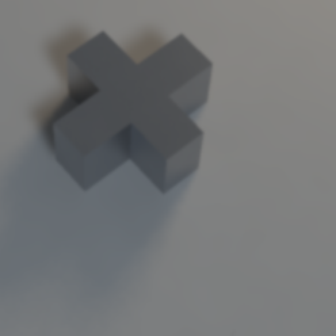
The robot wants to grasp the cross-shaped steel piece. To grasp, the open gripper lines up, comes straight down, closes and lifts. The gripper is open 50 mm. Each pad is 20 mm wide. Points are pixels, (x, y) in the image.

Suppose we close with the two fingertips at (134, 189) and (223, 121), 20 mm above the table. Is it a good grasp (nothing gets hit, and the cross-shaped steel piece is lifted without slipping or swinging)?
Yes.
